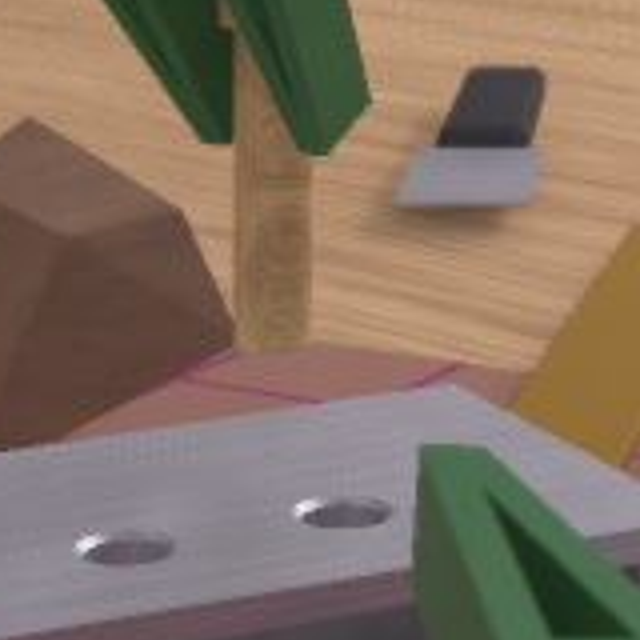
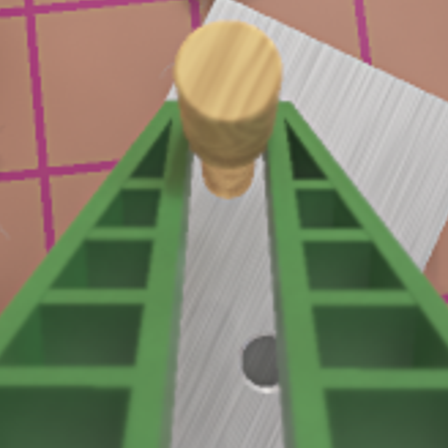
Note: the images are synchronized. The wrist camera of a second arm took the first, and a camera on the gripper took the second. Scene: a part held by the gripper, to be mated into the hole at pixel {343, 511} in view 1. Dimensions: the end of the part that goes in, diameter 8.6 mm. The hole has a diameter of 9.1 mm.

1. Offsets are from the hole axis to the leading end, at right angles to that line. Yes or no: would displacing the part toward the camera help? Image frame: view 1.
Yes
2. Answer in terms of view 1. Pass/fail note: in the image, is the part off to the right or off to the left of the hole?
Off to the left
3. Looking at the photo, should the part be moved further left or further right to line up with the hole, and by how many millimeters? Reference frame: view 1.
Further right, 7.4 mm
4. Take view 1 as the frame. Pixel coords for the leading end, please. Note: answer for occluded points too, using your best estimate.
[272, 346]
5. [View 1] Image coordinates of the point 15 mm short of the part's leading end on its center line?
[272, 210]
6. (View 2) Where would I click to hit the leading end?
[228, 174]
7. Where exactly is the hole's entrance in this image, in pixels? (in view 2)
[326, 237]
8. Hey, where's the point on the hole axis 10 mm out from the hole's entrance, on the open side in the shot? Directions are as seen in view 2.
[333, 233]
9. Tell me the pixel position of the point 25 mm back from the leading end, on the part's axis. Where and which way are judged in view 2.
[228, 141]
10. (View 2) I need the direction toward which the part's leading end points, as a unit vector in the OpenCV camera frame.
[0.02, 0.20, 0.98]
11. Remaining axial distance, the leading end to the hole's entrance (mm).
12.9 mm
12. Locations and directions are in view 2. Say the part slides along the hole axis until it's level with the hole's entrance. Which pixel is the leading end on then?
[226, 182]
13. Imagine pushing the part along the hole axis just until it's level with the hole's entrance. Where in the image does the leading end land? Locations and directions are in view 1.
[274, 457]
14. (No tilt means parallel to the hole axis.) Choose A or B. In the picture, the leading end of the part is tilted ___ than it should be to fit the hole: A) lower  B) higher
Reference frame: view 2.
A
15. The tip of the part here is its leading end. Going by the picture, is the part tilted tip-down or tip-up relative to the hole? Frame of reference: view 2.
tip-down
